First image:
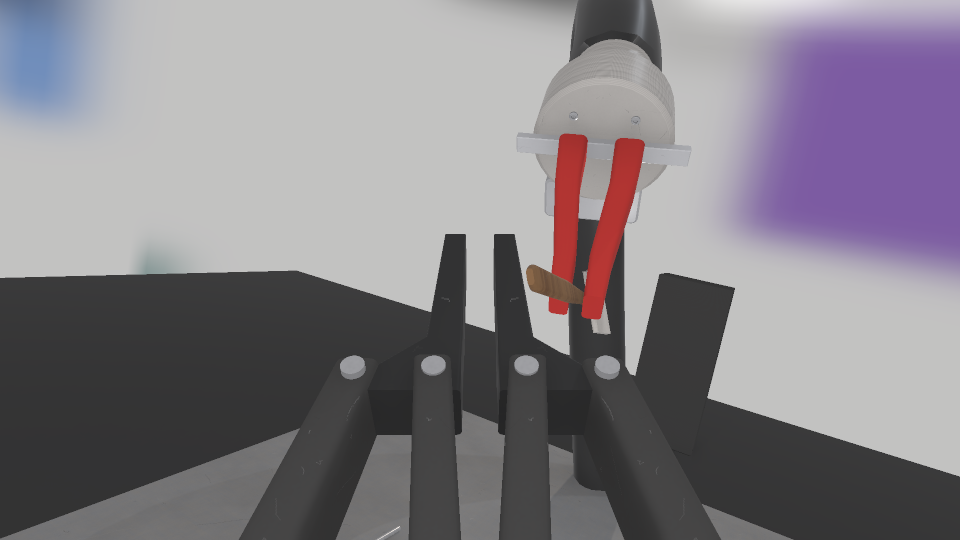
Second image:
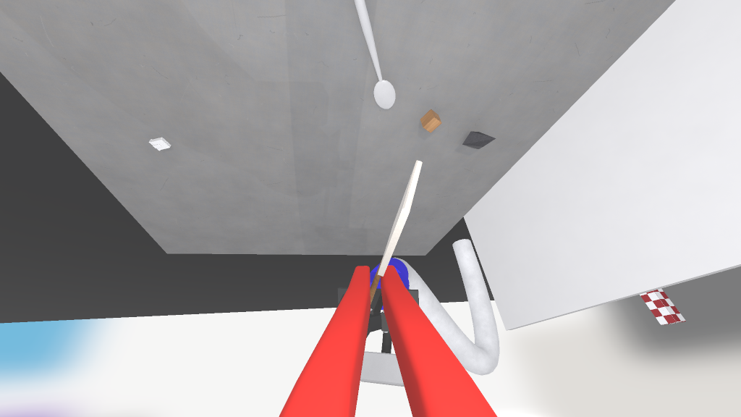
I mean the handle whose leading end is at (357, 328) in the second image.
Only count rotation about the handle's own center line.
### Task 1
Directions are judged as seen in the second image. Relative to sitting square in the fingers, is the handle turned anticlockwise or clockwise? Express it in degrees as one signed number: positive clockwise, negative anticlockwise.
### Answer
+17

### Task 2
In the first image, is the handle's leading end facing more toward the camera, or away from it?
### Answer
Toward
